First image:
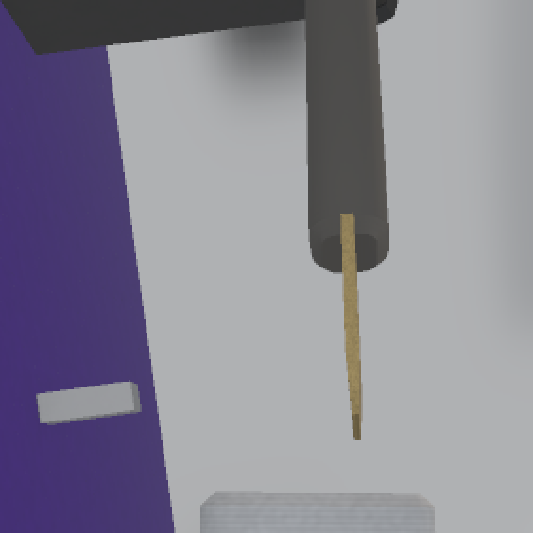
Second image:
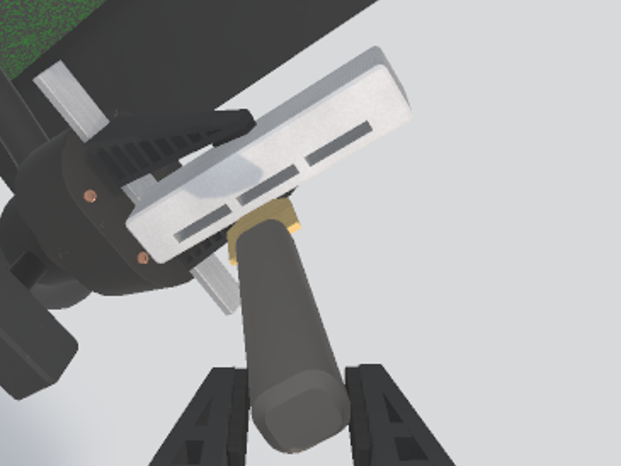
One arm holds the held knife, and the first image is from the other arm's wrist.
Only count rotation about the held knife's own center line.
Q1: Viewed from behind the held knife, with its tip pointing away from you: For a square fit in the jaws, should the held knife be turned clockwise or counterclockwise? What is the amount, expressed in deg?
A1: 27 deg clockwise
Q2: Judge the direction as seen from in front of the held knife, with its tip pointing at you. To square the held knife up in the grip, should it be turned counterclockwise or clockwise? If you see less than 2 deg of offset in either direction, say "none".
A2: Counterclockwise
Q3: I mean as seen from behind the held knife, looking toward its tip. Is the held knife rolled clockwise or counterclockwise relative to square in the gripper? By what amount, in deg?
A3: 27 deg counterclockwise
